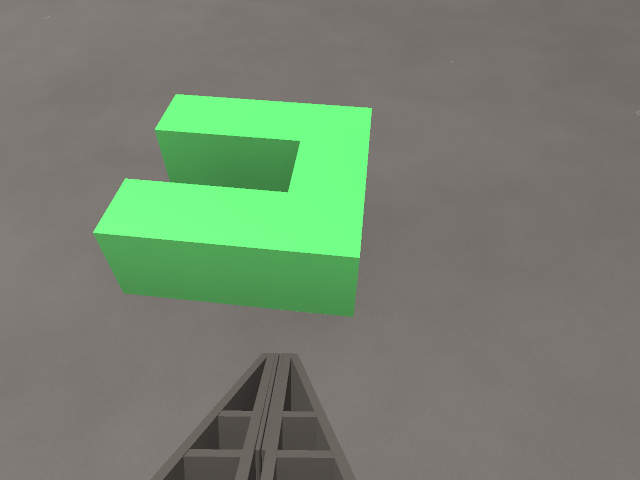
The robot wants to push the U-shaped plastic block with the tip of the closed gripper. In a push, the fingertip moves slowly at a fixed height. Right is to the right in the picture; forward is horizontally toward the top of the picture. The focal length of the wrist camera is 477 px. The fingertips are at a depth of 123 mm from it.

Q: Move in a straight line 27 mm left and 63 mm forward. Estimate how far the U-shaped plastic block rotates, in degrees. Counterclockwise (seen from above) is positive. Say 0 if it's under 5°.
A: -21

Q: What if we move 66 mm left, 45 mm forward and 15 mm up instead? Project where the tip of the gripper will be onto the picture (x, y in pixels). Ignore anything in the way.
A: [62, 215]

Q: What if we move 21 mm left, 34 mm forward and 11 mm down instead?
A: [221, 294]
